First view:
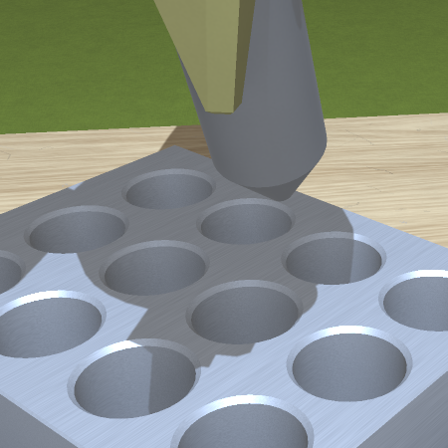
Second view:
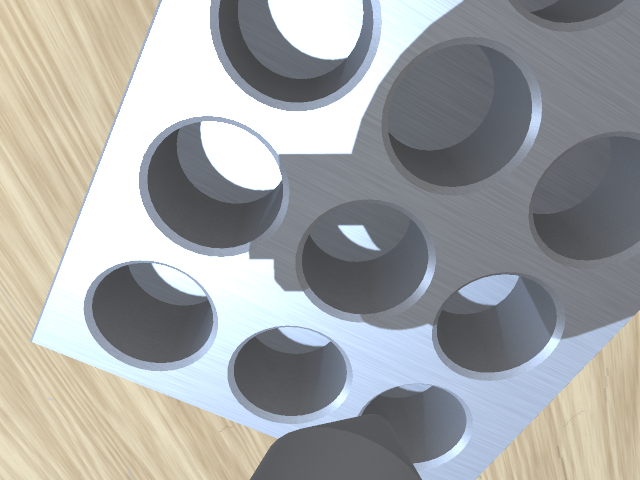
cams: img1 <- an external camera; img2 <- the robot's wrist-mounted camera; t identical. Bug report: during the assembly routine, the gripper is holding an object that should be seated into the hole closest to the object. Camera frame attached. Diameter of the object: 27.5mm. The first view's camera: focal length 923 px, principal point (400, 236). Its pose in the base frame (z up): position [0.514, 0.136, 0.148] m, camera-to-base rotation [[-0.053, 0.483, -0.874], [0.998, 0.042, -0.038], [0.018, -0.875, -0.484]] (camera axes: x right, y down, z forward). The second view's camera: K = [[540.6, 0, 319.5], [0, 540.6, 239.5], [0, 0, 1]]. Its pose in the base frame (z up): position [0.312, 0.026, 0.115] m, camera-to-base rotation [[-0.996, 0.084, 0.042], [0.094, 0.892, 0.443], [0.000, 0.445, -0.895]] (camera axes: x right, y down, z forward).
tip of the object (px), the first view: (281, 192)
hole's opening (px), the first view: (244, 310)
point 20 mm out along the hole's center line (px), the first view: (240, 246)
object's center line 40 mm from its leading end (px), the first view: (249, 66)
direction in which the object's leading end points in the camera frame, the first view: [0.07, 0.65, 0.76]
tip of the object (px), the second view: (376, 427)
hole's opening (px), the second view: (365, 264)
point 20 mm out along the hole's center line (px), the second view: (373, 315)
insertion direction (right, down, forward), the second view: [0.00, -0.45, 0.90]
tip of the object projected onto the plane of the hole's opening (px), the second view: (361, 309)
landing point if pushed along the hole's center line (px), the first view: (287, 315)
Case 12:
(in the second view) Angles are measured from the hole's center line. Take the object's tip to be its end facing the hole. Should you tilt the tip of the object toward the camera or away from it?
toward
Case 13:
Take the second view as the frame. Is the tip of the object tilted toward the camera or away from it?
away
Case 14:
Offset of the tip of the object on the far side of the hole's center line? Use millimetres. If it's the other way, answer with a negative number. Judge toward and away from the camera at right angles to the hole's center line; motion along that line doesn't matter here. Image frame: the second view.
12
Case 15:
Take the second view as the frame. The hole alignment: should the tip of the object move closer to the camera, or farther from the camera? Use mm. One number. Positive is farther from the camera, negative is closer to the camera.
-12
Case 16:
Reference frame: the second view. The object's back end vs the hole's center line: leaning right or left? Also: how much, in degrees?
left, 20.5°
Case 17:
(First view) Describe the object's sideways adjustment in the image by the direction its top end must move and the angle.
Right, 8.4°
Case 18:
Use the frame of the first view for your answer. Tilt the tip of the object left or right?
Left
